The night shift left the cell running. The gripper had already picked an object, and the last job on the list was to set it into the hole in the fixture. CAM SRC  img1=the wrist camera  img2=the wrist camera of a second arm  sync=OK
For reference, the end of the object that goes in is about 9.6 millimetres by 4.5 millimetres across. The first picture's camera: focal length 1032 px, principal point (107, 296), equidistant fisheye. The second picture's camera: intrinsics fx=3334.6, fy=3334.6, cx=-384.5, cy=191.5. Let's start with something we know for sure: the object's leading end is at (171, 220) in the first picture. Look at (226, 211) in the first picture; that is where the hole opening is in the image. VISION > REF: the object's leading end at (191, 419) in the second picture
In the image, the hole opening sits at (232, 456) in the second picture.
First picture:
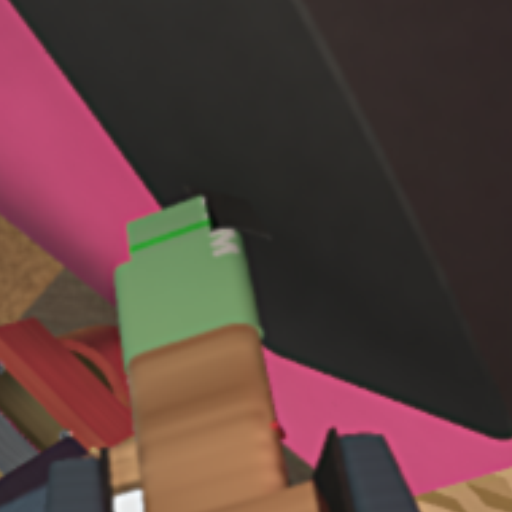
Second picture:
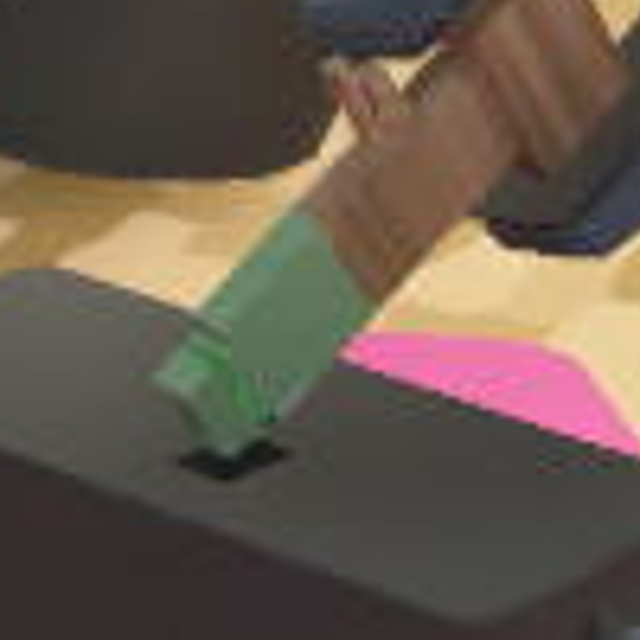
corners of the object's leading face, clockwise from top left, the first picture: (128, 222), (201, 195), (214, 217), (142, 243)
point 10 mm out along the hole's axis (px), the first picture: (172, 275)
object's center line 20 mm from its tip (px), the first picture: (194, 363)
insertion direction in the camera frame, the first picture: [0.63, -0.73, 0.25]
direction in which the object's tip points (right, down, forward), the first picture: [-0.08, -0.79, 0.61]
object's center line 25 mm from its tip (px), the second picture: (378, 210)
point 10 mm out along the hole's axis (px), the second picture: (246, 348)
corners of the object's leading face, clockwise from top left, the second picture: (153, 379), (186, 399), (228, 458), (195, 438)
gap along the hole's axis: 0.41 cm
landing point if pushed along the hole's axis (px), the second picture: (185, 463)
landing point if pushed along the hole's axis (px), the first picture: (193, 195)
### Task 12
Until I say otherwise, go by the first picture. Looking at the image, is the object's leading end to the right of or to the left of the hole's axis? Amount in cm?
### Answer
0.41 cm left
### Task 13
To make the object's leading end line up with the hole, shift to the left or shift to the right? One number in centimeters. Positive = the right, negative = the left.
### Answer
0.41
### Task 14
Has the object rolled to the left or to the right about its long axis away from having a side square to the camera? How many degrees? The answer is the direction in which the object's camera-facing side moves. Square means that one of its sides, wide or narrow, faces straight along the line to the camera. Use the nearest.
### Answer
16° left
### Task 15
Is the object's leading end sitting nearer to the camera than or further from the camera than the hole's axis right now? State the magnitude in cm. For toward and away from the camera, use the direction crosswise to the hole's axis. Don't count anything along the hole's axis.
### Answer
0.28 cm further
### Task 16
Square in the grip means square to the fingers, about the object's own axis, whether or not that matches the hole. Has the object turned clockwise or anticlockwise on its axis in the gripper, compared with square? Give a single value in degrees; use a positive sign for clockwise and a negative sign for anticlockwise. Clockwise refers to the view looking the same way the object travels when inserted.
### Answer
-25
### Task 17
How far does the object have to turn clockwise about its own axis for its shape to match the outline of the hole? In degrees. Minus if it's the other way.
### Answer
-12
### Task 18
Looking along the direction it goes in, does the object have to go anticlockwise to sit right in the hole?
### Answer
Yes
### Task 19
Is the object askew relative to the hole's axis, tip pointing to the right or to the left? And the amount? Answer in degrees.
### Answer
36° left
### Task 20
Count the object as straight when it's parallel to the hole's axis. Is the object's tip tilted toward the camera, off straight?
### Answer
No.
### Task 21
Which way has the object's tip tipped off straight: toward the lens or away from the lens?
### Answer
Away from the lens, by 33°.
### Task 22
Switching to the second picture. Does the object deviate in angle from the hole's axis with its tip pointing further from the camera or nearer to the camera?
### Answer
nearer
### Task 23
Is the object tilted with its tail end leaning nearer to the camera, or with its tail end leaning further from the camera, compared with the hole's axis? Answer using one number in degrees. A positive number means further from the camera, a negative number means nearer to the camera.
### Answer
36
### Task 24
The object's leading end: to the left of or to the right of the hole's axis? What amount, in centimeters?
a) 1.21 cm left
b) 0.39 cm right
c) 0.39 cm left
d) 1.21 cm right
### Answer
c
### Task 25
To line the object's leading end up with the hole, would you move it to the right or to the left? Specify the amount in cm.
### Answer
0.39 cm right
